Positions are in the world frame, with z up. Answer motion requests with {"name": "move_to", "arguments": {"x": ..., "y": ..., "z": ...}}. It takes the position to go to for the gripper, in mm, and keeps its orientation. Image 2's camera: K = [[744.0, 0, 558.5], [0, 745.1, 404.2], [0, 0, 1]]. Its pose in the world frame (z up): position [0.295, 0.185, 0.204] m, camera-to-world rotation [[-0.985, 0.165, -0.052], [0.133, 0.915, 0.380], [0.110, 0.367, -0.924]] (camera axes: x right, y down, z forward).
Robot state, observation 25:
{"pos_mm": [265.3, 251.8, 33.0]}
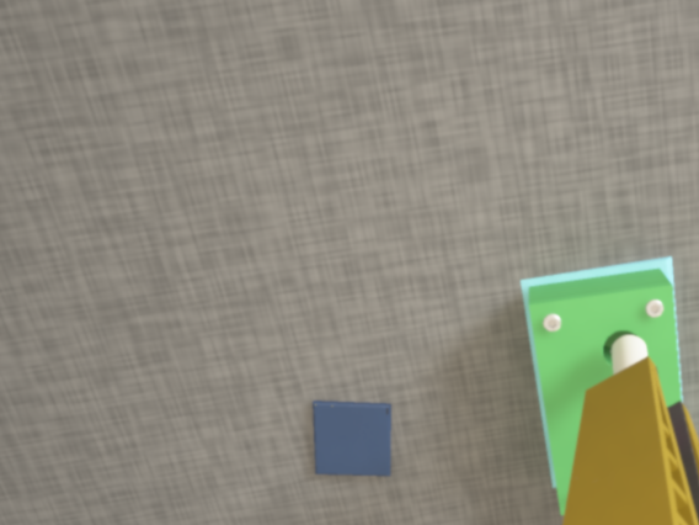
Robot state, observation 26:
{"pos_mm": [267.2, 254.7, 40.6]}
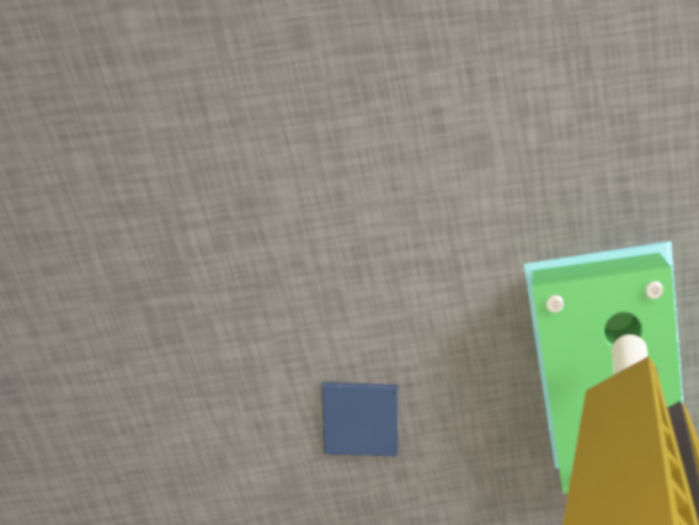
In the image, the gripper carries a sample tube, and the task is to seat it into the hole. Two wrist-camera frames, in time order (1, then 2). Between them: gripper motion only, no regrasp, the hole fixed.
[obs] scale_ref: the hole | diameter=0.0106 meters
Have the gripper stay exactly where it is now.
{"name": "move_to", "arguments": {"x": 267.2, "y": 254.7, "z": 40.6}}

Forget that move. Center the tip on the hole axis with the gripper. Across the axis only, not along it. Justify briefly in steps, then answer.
Now at [267.2, 254.7, 40.6]
Move by [0.0, -1.6, 0.0]
x: 267.2 + 0.0 = 267.2
y: 254.7 - 1.6 = 253.1
z: 40.6 + 0.0 = 40.6
So: {"name": "move_to", "arguments": {"x": 267.2, "y": 253.1, "z": 40.6}}
